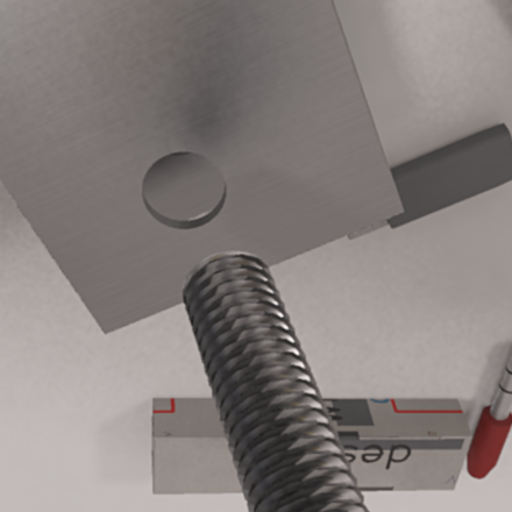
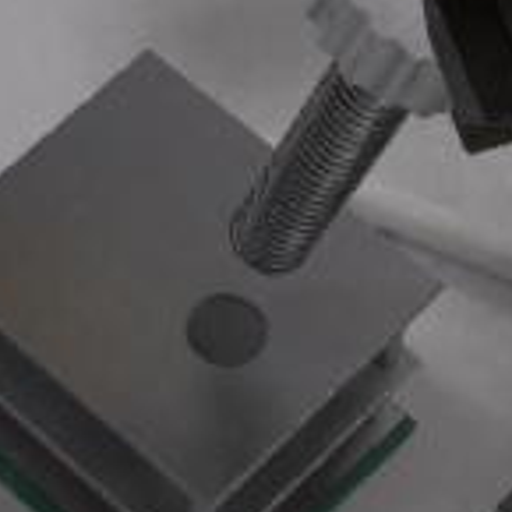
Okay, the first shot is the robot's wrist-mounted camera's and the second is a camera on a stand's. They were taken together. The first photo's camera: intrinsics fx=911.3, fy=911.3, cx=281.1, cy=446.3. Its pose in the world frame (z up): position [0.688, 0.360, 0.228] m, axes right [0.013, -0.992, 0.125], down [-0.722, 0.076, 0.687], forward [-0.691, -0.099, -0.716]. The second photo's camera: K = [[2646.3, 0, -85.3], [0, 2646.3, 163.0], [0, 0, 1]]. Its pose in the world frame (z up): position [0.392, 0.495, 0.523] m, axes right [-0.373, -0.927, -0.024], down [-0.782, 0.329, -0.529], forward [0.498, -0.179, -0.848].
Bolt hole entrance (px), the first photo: [184, 191]
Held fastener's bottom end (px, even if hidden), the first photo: [225, 284]
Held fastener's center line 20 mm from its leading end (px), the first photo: [256, 369]
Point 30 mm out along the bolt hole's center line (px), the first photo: [192, 277]
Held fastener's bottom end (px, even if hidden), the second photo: [267, 240]
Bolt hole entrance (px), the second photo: [226, 329]
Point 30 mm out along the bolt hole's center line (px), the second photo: [238, 252]
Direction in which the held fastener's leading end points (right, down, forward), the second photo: [-0.17, 0.46, 0.87]
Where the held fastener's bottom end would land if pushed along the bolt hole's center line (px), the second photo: [253, 322]
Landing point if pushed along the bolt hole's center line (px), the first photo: [212, 192]
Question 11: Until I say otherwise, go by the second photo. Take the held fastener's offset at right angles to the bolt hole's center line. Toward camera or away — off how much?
3 mm away from the camera.
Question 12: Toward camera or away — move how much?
3 mm toward the camera.
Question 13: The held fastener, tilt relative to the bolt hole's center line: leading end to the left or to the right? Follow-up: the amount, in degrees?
12.0 degrees left
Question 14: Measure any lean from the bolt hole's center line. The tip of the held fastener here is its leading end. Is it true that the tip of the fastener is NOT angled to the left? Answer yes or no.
no
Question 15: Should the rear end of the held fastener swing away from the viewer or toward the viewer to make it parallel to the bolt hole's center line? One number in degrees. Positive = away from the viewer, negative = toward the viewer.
1.8
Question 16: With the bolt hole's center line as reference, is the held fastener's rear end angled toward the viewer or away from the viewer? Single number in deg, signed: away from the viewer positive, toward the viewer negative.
-1.8
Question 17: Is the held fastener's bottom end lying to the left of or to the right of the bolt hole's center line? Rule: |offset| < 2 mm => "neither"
Right
